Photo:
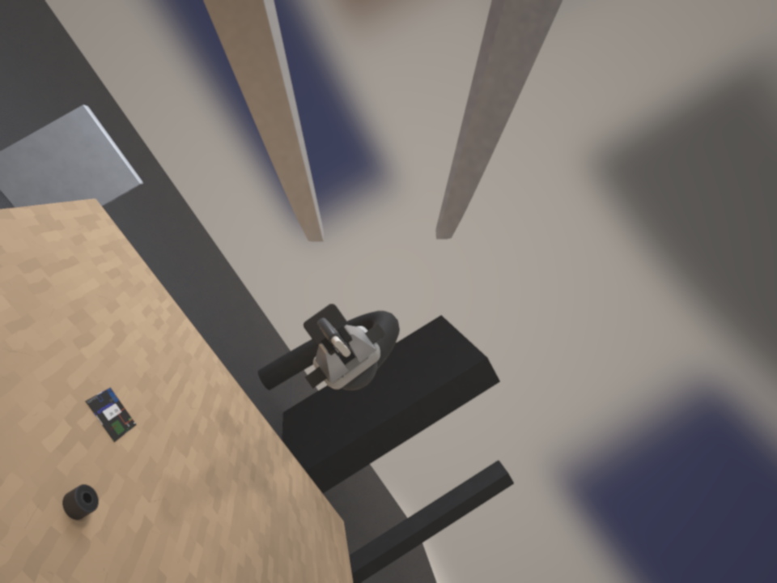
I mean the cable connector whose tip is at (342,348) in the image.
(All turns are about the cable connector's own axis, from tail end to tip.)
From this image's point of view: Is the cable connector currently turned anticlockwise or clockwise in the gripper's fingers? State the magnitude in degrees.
Anticlockwise, 6°
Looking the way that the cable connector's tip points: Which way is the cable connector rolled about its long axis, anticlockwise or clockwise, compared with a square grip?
Clockwise
